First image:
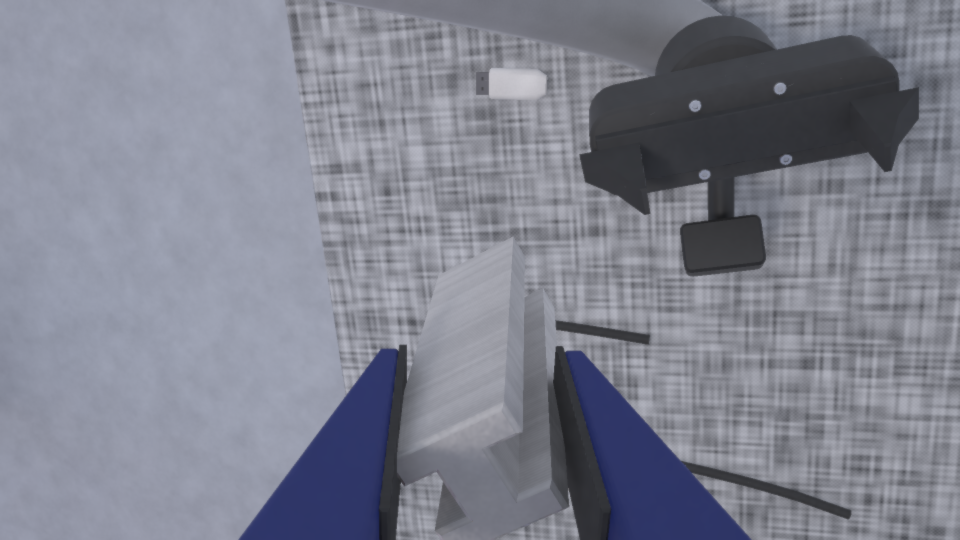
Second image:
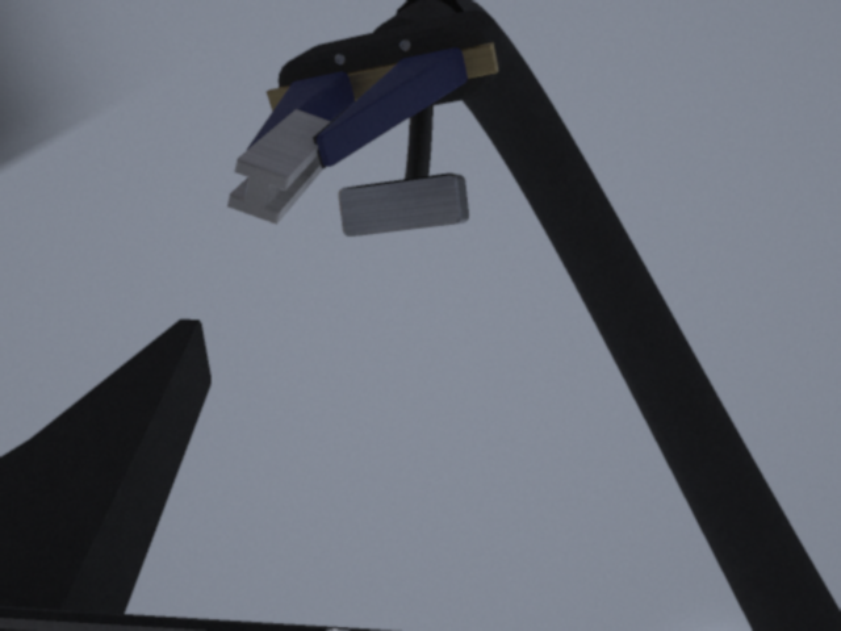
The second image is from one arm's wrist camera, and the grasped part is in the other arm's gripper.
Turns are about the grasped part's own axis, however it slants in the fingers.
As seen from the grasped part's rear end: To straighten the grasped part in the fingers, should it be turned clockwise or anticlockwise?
Clockwise
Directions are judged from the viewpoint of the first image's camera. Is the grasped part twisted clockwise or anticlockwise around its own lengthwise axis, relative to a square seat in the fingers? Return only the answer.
Anticlockwise
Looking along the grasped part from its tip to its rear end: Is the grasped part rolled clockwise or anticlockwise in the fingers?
Clockwise
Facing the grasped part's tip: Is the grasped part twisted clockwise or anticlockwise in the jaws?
Clockwise
